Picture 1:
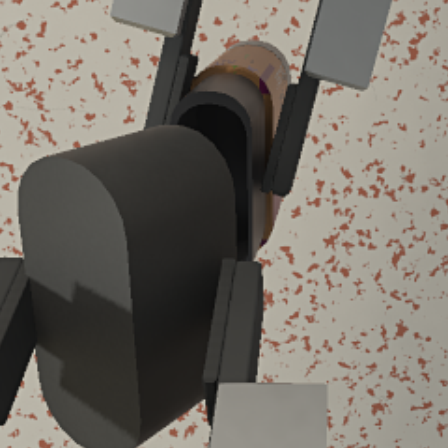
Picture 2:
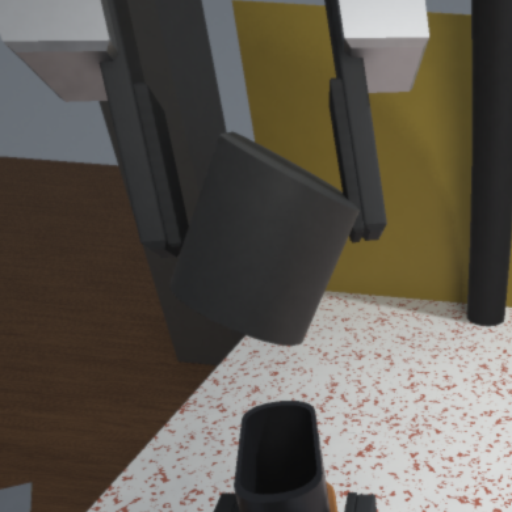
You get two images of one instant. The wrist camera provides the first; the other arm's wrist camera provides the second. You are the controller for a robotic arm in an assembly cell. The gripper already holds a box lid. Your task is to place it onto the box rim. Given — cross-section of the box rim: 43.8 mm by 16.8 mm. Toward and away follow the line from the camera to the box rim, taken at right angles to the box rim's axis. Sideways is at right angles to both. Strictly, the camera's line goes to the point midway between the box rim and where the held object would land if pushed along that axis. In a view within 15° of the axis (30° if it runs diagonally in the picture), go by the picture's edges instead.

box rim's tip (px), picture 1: (212, 194)
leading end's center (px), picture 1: (187, 262)
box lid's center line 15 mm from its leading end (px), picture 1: (124, 293)
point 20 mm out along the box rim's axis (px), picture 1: (194, 225)
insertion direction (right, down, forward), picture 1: [-0.02, -0.32, 0.95]
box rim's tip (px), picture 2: (278, 443)
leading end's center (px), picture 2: (243, 293)
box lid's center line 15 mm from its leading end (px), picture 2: (272, 218)
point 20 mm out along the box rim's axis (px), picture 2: (261, 356)
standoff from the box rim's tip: 32 mm
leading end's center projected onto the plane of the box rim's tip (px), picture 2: (273, 438)
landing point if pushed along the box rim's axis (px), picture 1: (218, 206)
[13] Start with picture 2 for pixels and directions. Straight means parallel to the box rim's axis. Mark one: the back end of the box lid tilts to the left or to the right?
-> right
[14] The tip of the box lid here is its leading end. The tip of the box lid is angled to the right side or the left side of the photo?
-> It is angled to the left side.
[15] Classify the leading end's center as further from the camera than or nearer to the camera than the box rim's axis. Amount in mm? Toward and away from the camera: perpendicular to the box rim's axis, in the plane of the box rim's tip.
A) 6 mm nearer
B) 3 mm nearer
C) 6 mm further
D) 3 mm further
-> D
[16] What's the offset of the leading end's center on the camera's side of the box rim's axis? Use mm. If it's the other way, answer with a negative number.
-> -3
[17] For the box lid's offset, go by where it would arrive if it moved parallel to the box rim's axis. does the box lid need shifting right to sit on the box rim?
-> yes
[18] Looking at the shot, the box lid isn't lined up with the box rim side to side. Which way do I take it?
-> Right
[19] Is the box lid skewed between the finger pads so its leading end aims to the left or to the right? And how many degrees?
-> left, 32 degrees
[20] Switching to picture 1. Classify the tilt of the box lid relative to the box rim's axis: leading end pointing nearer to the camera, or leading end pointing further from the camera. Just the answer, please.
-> nearer
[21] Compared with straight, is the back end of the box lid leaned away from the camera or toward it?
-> Away from the camera
